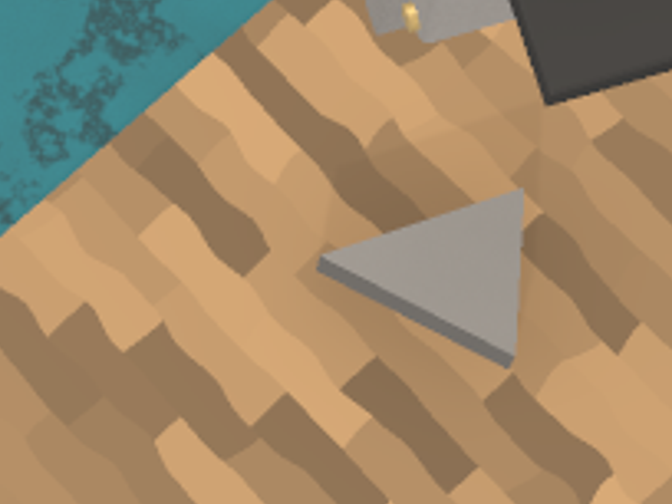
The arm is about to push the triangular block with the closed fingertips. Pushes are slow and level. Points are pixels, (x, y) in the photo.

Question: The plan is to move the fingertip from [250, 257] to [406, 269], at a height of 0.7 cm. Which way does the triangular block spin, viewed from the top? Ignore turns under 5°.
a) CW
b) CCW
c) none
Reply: c
